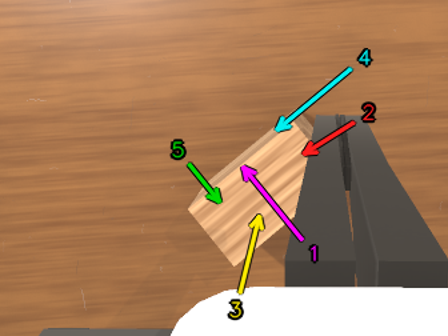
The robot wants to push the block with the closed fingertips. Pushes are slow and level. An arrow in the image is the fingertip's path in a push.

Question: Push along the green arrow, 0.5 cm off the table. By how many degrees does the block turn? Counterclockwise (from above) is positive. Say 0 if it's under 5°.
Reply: 29
